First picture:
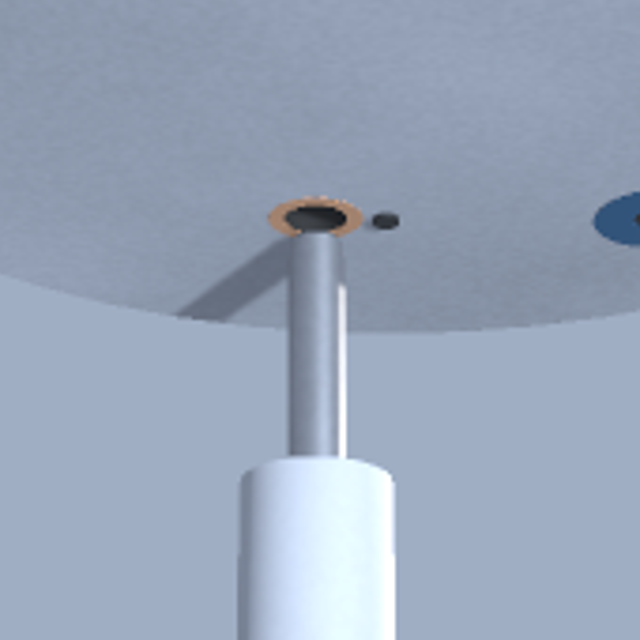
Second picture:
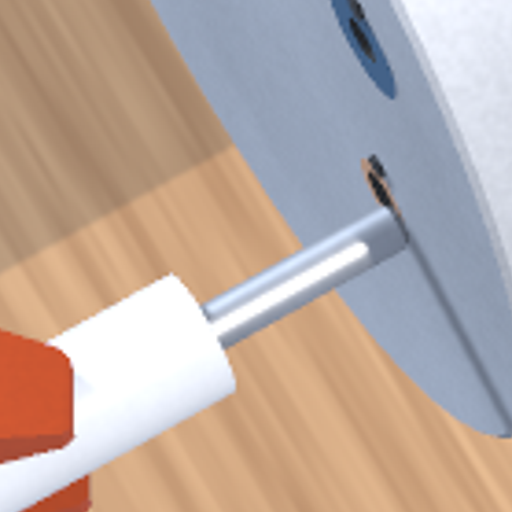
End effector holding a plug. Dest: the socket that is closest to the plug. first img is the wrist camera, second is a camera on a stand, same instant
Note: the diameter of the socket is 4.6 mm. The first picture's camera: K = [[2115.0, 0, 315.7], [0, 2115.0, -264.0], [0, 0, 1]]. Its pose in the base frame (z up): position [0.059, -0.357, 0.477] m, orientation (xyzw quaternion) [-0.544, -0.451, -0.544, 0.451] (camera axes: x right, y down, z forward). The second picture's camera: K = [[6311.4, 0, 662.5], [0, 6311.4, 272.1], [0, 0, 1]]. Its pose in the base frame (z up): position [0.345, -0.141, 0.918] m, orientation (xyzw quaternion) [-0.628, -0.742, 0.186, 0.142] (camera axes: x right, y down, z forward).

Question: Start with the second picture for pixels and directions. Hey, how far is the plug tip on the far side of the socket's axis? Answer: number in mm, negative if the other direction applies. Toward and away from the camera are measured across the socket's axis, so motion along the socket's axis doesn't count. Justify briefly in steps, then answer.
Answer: The second picture: leading end at [400, 223], socket at [383, 196]
The first picture: leading end at [316, 236], socket at [315, 218]
Let g be the gap along the axis, d the offset away from the second picture's camera, and s the offset downward in the second picture
s ≈ 2.5 mm
In the second picture it looks -0.1 mm out along the axis: 0.98 g + 0.19 d = -0.1
In the first picture it looks 0.1 mm across the axis (right is positive): -0.9 d - 0.43 s = 0.1
Solving: g = 0.2 mm, d = -1.3 mm
=> -1.3

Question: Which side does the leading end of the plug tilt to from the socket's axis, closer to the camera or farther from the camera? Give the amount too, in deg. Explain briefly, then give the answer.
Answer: Leading end at [400, 223]
20 mm back along its center line: [180, 345]
If it were straight, that would be at [180, 345]
The difference has a component of 0.0 px farther from the camera
At about 1.96 px/mm, that's 0.0 / 1.96 = 0.0 mm
Its tail end leans asin(0.0 / 20) = 0° that way
=> 0°
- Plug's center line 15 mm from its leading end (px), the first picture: [316, 439]
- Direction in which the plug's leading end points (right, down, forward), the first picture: [0.00, -0.79, 0.61]
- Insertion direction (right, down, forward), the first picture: [0.00, -0.79, 0.61]
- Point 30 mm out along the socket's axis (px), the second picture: [52, 379]
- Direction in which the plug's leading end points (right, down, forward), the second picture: [0.85, -0.48, 0.22]
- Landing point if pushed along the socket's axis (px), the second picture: [401, 222]
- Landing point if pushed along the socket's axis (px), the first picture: [316, 234]

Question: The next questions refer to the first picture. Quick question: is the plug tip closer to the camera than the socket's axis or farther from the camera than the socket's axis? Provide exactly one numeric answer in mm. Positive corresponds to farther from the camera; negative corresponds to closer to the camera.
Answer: 2.8

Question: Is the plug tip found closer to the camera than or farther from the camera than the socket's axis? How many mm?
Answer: 2.8 mm farther
